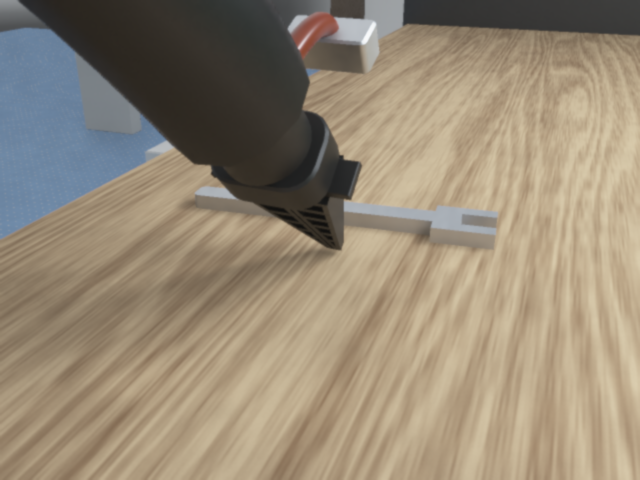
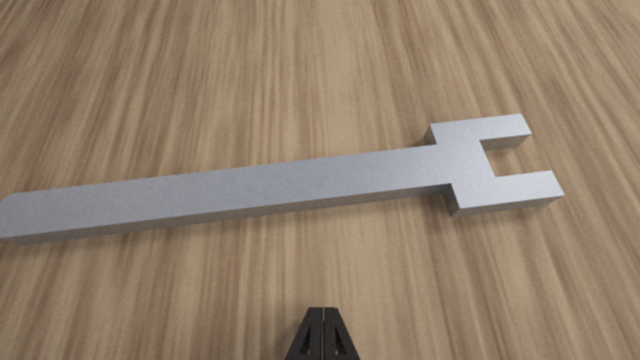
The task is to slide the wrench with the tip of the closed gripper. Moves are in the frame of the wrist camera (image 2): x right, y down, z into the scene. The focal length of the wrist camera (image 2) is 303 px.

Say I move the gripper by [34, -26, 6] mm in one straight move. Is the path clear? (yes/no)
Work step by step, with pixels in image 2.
Path of the gripper's tip: [323, 314] to [405, 243]
Height above the table: 5 mm to 11 mm
Nothing is in the way.
Answer: yes
